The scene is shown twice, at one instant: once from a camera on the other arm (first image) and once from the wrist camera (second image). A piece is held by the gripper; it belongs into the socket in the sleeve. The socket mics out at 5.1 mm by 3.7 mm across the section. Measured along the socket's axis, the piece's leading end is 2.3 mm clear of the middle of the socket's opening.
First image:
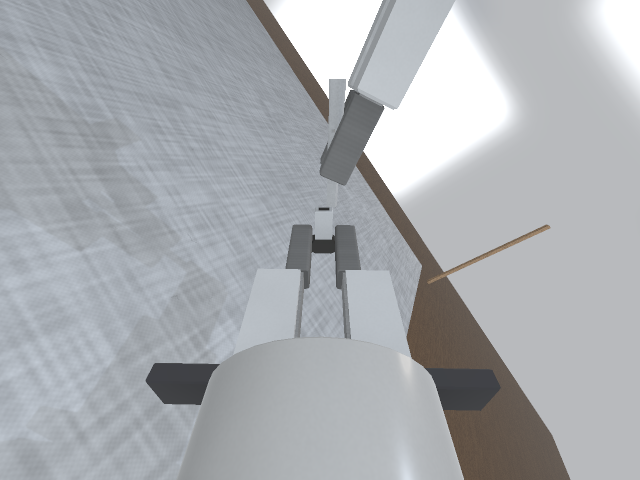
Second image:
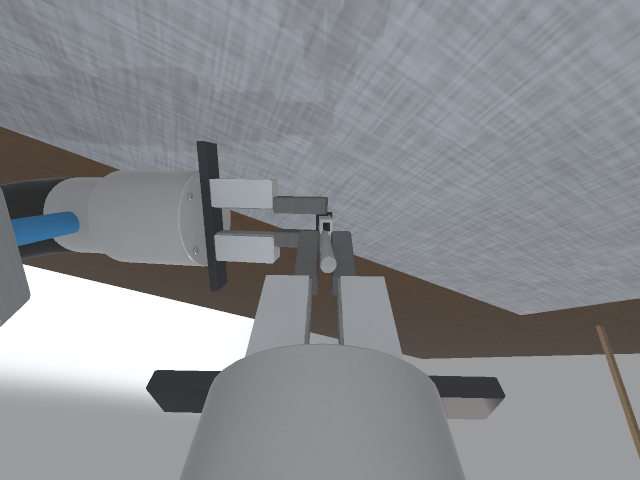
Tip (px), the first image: (331, 205)
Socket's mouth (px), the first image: (323, 209)
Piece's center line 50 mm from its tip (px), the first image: (337, 91)
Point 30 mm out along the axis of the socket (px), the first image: (324, 147)
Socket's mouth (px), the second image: (326, 226)
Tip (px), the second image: (323, 233)
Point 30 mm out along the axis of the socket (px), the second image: (331, 238)
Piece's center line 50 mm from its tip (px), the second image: (327, 261)
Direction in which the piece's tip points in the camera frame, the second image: [-0.02, -0.25, 0.97]
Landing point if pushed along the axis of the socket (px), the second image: (323, 233)
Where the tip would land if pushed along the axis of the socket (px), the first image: (331, 210)

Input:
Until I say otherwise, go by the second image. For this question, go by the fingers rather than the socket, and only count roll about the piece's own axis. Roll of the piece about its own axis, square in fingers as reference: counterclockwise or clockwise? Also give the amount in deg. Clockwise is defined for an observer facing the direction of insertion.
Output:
Can't tell exactly from this view: somewhere between 46 degrees clockwise and 14 degrees clockwise. A closer look or another angle would help.

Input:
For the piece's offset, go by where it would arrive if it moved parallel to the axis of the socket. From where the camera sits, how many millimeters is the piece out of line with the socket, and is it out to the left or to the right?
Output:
1.7 mm, to the left

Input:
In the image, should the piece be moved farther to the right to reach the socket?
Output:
Yes

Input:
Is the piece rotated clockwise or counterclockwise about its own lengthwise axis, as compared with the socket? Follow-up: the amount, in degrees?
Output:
Can't tell exactly from this view: probably between 31 degrees clockwise and 1 degree counterclockwise. I'd look again from closer, or from another side.

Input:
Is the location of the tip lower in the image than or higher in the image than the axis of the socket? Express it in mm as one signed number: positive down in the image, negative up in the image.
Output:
3.8

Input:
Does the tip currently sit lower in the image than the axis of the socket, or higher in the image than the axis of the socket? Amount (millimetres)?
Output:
Lower, 3.8 mm

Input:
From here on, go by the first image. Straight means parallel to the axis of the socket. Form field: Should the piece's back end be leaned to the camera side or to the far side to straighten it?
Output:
The back end should be leaned 2° to the far side.
